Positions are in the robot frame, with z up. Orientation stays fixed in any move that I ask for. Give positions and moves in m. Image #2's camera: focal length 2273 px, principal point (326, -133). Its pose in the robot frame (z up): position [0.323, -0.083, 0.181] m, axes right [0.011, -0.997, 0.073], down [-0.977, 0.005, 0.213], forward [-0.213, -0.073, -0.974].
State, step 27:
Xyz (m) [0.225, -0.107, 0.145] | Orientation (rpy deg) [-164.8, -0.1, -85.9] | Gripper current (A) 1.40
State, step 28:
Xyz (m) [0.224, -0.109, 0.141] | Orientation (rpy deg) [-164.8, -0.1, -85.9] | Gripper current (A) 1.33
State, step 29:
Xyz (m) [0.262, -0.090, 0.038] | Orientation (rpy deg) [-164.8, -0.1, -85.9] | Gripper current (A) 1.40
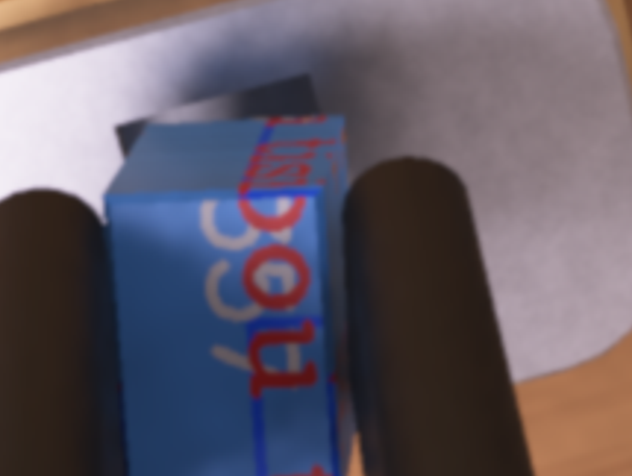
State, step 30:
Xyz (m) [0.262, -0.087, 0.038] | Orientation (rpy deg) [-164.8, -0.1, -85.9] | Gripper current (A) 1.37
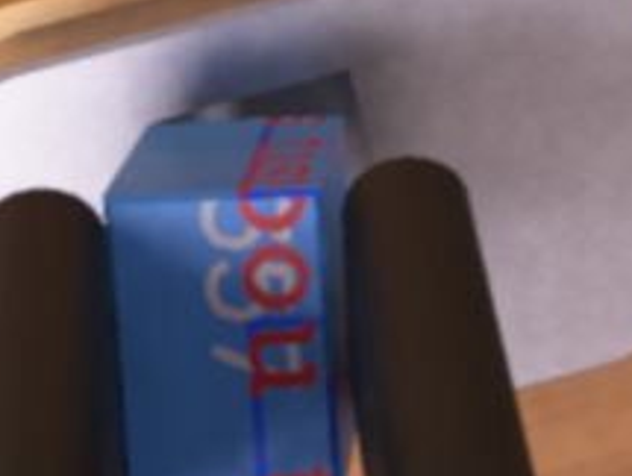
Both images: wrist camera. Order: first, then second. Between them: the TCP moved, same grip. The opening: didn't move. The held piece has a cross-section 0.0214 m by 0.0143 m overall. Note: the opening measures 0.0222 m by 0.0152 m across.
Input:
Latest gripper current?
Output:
1.37 A
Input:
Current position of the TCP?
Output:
[0.262, -0.087, 0.038]
